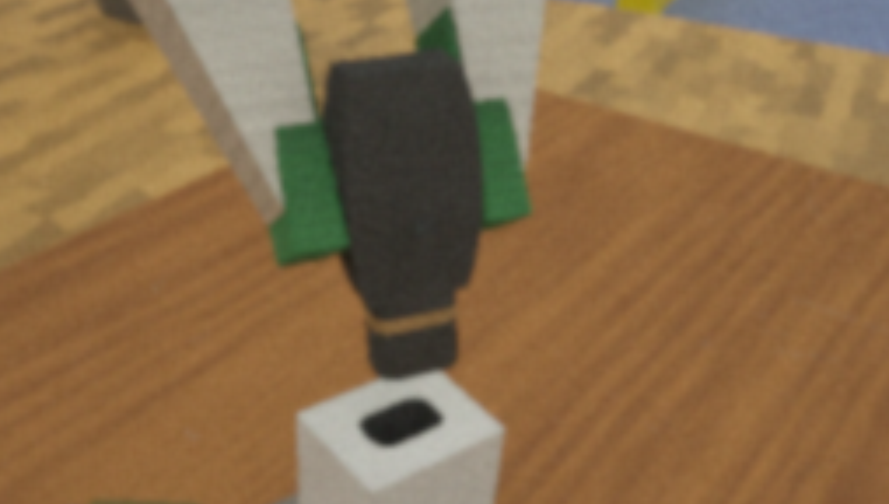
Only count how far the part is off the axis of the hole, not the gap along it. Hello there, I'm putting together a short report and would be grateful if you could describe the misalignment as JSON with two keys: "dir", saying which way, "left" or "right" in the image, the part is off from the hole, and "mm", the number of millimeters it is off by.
{"dir": "right", "mm": 1.3}
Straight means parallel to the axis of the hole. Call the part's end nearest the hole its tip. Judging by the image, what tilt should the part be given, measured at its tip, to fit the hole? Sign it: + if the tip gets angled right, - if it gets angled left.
-6°
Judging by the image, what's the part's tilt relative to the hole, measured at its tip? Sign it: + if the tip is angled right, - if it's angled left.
6°
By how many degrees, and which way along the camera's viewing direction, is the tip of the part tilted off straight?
7° toward the camera
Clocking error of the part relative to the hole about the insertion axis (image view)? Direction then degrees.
CW 15 deg
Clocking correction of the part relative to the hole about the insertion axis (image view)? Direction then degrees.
CCW 15 deg
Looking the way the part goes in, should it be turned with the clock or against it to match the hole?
Against it
